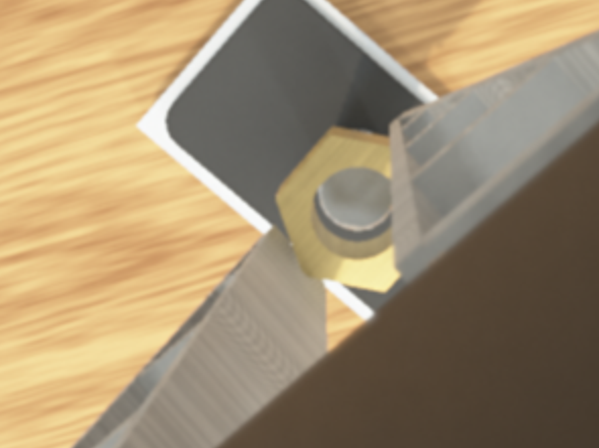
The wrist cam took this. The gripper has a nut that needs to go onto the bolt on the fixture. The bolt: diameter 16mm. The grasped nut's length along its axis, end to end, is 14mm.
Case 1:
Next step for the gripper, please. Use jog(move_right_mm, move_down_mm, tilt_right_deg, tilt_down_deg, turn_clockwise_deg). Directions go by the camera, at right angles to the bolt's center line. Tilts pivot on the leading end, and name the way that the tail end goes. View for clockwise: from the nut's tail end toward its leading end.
jog(0.0, 0.0, 0, 0, 0)

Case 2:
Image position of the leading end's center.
x=357, y=198

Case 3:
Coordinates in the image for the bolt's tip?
x=357, y=191

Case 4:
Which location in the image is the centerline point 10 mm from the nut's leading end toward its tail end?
x=357, y=209

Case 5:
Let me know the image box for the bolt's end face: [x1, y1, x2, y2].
[321, 156, 393, 227]

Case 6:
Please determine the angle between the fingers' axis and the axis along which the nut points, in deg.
0

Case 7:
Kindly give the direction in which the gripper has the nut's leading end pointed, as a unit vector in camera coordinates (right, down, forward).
[-0.01, -0.05, 1.00]

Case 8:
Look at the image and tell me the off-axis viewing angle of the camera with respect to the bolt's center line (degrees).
11

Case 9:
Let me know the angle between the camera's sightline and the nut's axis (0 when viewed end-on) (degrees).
11

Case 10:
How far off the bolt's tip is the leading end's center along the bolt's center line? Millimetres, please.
Hard to tell when looking along the axis: roughly 0 to 18 mm. A look from the side would settle it.

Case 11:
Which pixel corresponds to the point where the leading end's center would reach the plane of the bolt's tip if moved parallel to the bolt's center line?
x=357, y=191

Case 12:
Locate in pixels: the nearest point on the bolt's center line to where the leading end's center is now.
x=357, y=199

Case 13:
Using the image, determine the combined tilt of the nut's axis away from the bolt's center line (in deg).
0
